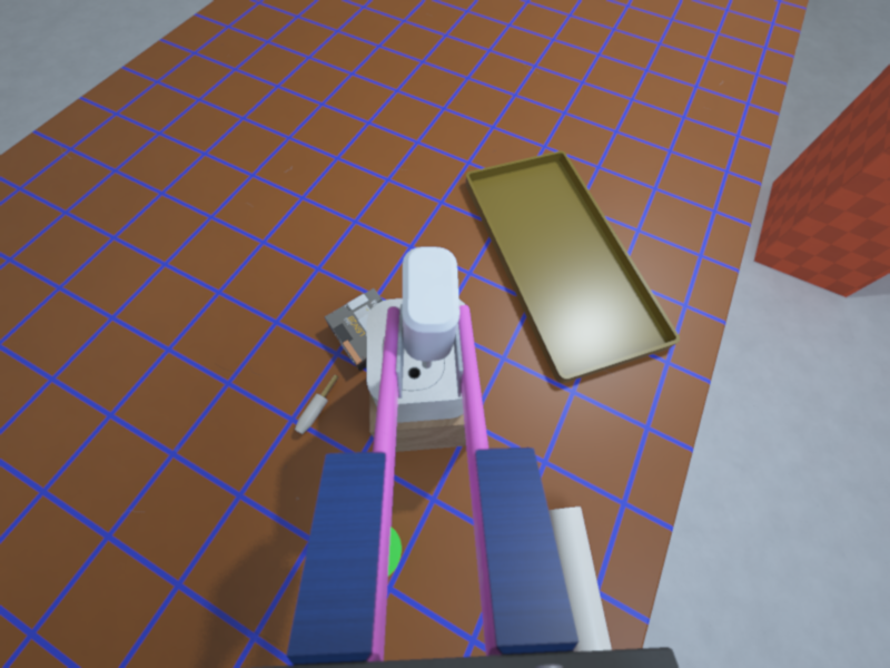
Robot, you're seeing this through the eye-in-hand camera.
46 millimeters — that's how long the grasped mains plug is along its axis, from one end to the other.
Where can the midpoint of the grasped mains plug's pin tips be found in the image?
(426, 343)

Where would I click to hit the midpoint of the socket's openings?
(413, 354)

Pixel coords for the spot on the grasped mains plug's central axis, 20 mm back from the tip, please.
(427, 321)

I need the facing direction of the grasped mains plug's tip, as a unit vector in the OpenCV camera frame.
[-0.07, 0.42, 0.90]

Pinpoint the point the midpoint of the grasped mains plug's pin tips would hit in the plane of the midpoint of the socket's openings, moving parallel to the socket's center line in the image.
(427, 363)

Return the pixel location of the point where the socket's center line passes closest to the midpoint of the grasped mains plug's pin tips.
(410, 332)

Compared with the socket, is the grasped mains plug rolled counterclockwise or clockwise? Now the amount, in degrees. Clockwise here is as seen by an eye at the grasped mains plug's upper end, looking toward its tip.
3 deg clockwise

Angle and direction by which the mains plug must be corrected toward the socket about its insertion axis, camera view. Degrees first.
3° counterclockwise

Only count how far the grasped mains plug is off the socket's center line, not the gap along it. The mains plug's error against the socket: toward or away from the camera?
Toward

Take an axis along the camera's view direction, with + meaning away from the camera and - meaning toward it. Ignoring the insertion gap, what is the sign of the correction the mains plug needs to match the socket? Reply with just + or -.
+

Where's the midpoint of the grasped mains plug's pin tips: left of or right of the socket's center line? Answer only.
right

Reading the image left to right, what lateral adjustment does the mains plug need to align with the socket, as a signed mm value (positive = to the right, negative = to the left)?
-6.2 mm

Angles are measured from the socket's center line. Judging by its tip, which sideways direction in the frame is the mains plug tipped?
Left

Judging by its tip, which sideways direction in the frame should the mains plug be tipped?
Right
